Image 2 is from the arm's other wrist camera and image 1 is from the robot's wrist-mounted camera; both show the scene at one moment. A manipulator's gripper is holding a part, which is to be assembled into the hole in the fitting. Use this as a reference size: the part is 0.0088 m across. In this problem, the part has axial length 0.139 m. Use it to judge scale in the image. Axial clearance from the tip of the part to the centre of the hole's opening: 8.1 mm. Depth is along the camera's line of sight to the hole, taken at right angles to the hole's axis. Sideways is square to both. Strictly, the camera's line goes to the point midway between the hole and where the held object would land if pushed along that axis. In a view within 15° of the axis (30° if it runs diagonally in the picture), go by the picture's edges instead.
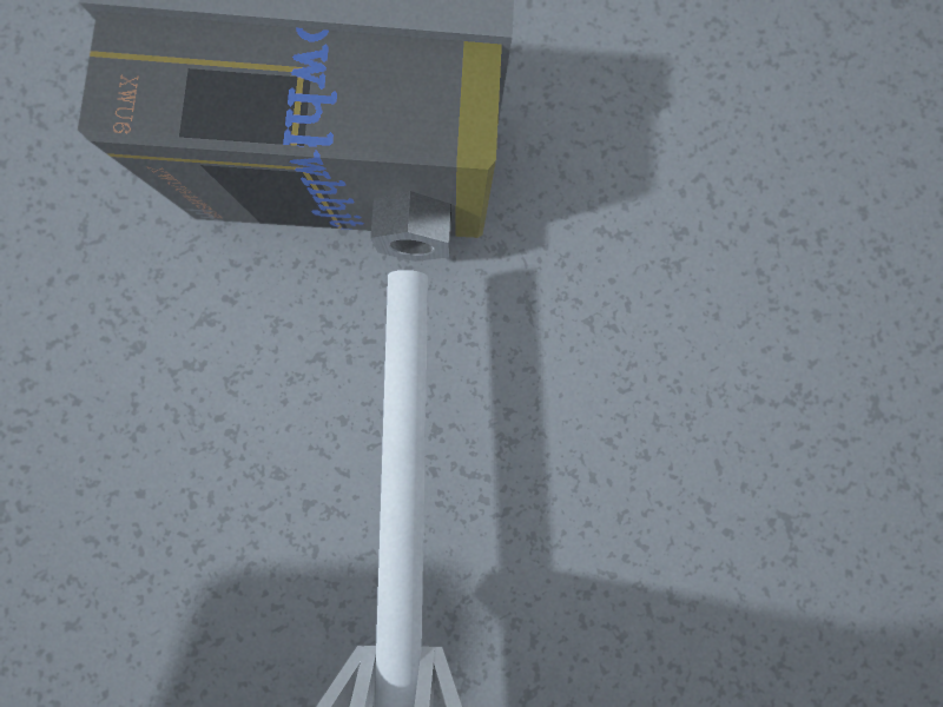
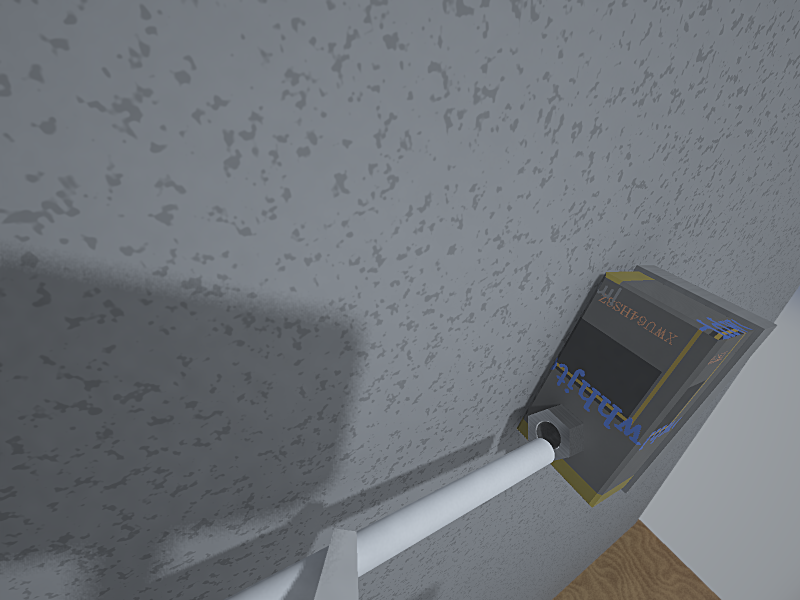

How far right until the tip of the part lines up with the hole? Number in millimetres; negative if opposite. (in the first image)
0
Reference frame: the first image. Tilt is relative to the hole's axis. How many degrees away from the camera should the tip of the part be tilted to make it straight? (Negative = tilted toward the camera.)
-3°
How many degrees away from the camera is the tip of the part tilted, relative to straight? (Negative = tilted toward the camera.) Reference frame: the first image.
3°
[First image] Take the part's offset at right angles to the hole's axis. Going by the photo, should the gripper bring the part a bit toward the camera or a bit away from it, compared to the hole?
A bit away from the camera, 4 mm.
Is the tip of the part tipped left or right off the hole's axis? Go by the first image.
Left
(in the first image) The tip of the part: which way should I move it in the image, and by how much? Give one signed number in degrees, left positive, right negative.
-3°
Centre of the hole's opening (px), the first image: [411, 248]
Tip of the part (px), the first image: [408, 276]
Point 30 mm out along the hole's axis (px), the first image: [402, 376]
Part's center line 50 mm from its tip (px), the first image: [402, 511]
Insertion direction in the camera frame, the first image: [0.05, -0.99, 0.12]
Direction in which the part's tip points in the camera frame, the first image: [0.00, -0.99, 0.15]
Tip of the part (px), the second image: [543, 450]
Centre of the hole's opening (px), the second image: [547, 435]
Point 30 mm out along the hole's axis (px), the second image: [492, 458]
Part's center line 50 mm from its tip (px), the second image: [435, 510]
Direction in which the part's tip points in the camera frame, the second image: [0.81, -0.11, 0.58]
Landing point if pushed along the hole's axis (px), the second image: [556, 444]
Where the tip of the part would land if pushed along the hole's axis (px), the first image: [410, 241]
